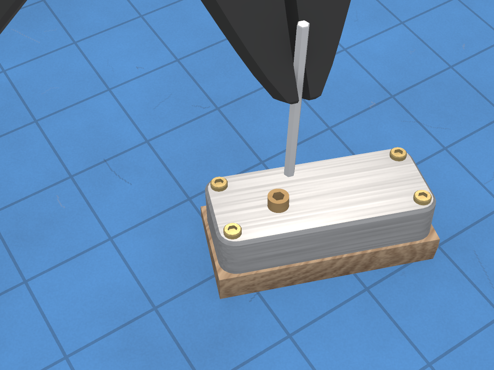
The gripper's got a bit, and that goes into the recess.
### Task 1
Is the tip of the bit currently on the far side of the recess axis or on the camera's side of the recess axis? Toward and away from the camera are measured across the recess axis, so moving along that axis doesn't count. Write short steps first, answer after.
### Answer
Tip at [289, 173], recess at [278, 196]
Gap along the axis ≈ 13.5 mm
Pushed straight in, it lands at [288, 201]
Its miss has a component of 5.5 px towards the camera
Scale that way ≈ 2.01 px/mm
Offset = 5.5 / 2.01 = 2.7 mm
Answer: camera's side

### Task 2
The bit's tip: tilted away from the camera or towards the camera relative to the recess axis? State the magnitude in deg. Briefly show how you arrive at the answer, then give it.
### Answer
If it were straight, the bit would be seen about 47° from end-on
It's seen about 43° from end-on
Its back end leans 47 - 43 = 4° towards the camera, so its tip points away from the camera
Answer: away, 4°

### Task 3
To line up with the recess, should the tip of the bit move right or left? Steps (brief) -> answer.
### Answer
Tip at [289, 173], recess at [278, 196]
Gap along the axis ≈ 13.5 mm
Pushed straight in, it lands at [288, 201]
Its miss has a component of 9.9 px right
Scale that way ≈ 2.86 px/mm
Offset = 9.9 / 2.86 = 3.5 mm
Answer: left

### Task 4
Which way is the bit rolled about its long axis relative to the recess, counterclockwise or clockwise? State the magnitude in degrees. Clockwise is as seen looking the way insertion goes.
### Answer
Unclear from this view: somewhere between 9° clockwise and 22° counterclockwise. I'd look again from closer, or from another side.

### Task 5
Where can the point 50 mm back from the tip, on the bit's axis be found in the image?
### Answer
[300, 54]

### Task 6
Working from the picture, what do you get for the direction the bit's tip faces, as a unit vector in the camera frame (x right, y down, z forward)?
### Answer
[-0.02, 0.67, 0.74]

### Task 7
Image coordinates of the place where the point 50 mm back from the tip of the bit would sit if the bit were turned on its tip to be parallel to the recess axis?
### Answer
[292, 48]

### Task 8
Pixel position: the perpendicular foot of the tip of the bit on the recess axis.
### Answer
[278, 167]
